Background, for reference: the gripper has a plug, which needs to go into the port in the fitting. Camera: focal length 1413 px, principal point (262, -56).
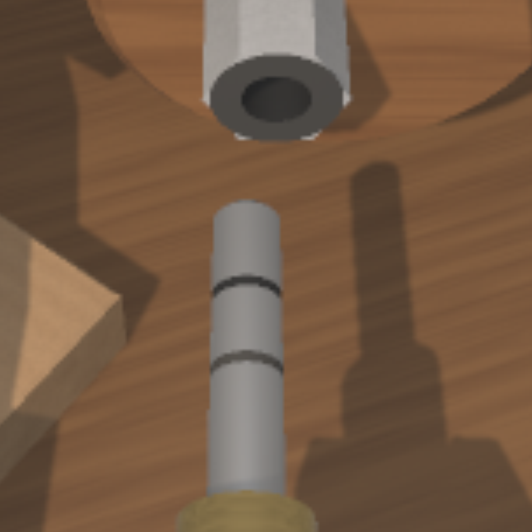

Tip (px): (246, 213)
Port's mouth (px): (276, 99)
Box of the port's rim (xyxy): [241, 75, 311, 122]
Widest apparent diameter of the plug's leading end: 46 px
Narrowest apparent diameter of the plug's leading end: 28 px
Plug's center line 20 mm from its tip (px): (246, 407)
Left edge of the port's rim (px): (241, 99)
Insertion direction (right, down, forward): [-0.01, -0.68, 0.73]
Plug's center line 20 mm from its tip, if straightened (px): (246, 407)
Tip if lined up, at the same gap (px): (277, 158)
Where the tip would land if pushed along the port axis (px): (246, 154)
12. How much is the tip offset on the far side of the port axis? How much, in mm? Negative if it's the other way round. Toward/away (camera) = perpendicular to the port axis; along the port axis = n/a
+8.3
